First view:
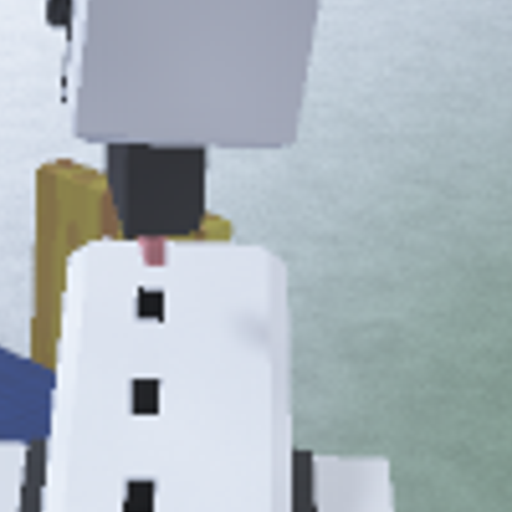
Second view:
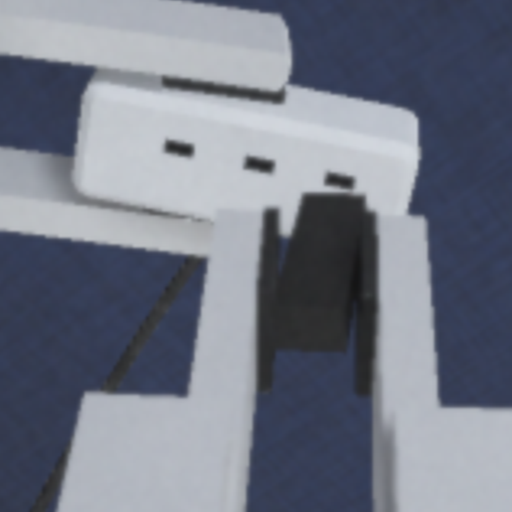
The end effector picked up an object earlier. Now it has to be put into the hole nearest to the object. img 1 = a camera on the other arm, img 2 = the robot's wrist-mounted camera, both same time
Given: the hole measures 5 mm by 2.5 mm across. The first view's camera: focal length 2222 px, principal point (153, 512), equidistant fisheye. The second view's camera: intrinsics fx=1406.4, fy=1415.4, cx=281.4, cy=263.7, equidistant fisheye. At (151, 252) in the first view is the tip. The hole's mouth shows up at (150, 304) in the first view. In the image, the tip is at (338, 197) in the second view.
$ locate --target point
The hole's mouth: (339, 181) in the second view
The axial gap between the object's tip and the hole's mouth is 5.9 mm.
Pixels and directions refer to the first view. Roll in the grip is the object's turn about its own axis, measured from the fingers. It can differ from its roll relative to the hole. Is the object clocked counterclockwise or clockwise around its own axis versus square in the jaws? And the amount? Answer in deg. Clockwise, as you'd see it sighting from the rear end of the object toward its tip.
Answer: Can't tell exactly from this view: probably between 9.0° clockwise and 19.0° counterclockwise. A closer look or another angle would help.

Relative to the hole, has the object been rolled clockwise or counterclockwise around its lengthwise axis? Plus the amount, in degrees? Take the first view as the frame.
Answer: Can't tell exactly from this view: probably between 6.0° counterclockwise and 35.0° counterclockwise. I'd look again from closer, or from another side.

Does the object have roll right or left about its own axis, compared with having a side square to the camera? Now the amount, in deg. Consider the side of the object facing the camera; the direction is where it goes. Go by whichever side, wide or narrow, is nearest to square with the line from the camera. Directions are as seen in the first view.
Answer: Can't tell exactly from this view: somewhere between 18.0° left and 24.0° right. I'd look again from closer, or from another side.

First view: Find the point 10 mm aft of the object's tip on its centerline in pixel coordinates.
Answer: (154, 163)

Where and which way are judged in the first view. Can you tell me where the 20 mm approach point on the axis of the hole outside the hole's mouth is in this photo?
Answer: (155, 120)

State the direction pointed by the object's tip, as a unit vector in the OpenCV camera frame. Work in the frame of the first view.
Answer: [-0.03, 0.70, 0.71]

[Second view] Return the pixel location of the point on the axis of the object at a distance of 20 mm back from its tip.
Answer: (325, 257)

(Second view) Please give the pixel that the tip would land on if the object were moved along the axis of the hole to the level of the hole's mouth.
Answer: (340, 181)

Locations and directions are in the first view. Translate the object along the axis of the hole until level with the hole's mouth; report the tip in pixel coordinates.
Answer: (149, 303)

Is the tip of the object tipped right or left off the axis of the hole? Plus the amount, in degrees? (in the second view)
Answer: 2.9° right
